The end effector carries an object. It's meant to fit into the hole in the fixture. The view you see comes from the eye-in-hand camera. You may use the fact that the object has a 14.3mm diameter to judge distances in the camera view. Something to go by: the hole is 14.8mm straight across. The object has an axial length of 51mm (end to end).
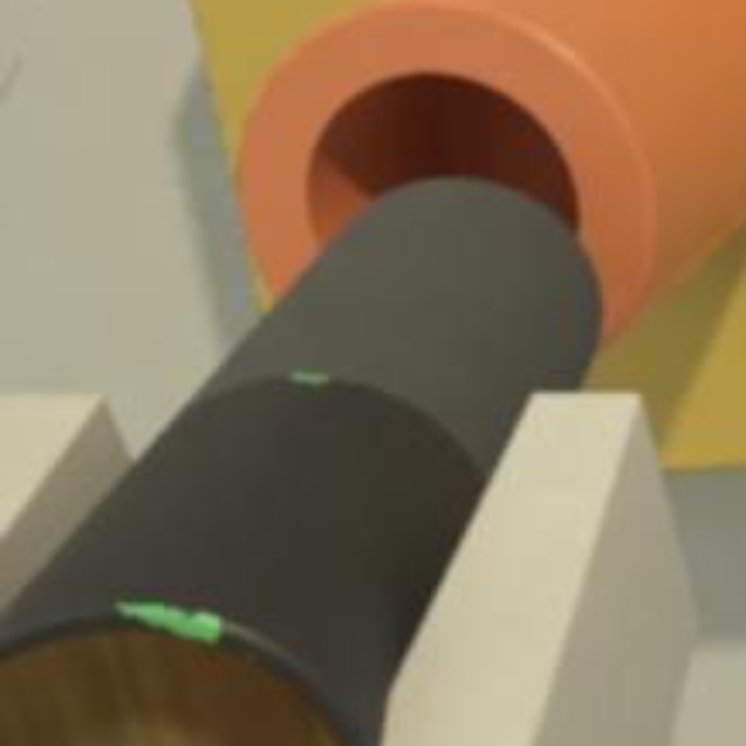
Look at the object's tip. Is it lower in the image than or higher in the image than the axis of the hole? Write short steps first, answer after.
Tip at [462, 306], hole at [443, 206]
Gap along the axis ≈ 4.1 mm
Pushed straight in, it lands at [493, 284]
Its miss has a component of 77.7 px toward the bottom of the picture
Scale that way ≈ 17.87 px/mm
Offset = 77.7 / 17.87 = 4.3 mm
=> lower

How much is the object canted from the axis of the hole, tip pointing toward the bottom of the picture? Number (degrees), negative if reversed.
-2

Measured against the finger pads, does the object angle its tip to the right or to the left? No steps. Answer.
left

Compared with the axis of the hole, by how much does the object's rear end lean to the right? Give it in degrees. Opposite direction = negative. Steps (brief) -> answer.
Tip at [462, 306]
30 mm back along its center line: [309, 548]
If it were straight, that would be at [154, 531]
The difference has a component of 144.1 px to the right
At about 24.9 px/mm, that's 144.1 / 24.9 = 5.8 mm
Its rear end leans asin(5.8 / 30) = 11° that way, so its tip points to the left
=> 11

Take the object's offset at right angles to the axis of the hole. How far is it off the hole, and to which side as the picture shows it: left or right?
2.3 mm to the right

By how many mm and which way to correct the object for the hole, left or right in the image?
2.3 mm left
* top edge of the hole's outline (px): [428, 72]
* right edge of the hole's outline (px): [579, 207]
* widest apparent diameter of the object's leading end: 288 px
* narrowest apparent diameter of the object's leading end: 255 px
